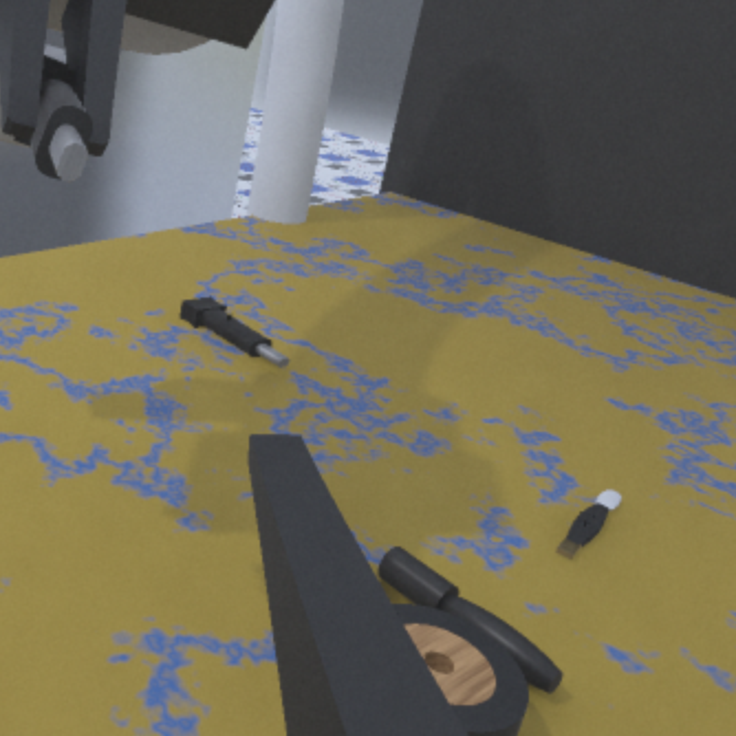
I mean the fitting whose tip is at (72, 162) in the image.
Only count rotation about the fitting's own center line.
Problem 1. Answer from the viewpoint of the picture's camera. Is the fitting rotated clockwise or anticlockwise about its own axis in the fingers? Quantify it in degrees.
6° clockwise
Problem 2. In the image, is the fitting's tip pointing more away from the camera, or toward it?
toward
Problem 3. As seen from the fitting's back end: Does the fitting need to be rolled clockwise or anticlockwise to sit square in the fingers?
clockwise
